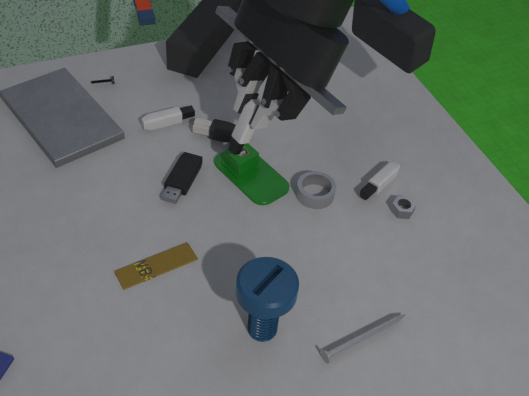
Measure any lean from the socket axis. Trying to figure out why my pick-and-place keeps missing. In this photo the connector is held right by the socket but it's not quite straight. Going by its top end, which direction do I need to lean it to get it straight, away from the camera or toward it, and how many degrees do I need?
Toward the camera, 12°

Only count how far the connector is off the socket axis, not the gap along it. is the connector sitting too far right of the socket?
no

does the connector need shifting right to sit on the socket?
yes

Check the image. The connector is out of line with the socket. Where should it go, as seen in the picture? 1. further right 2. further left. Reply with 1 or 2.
1

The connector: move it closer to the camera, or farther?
Farther

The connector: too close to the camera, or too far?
Too close

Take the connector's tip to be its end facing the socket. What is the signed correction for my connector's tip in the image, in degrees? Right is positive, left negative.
18°

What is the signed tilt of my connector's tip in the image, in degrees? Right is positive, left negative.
-18°
